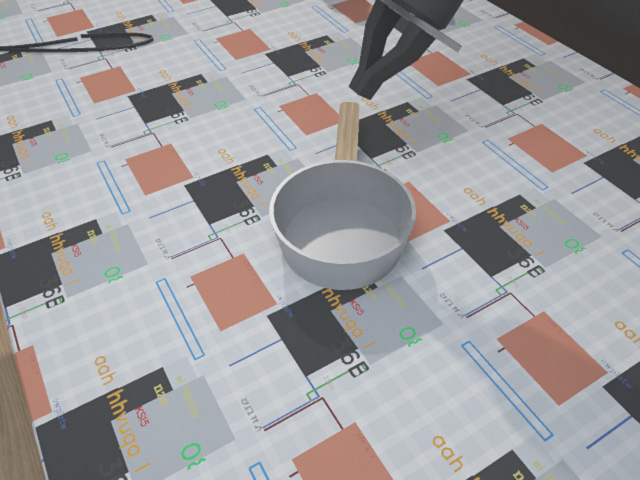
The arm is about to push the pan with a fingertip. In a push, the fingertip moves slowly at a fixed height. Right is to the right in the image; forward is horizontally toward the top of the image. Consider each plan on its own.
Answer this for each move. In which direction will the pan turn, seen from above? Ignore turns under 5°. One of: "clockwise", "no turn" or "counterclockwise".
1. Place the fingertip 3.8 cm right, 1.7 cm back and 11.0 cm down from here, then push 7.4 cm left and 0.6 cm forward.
counterclockwise
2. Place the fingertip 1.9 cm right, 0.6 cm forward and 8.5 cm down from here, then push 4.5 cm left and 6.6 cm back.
counterclockwise
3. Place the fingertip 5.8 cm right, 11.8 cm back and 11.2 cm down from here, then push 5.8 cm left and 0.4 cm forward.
clockwise
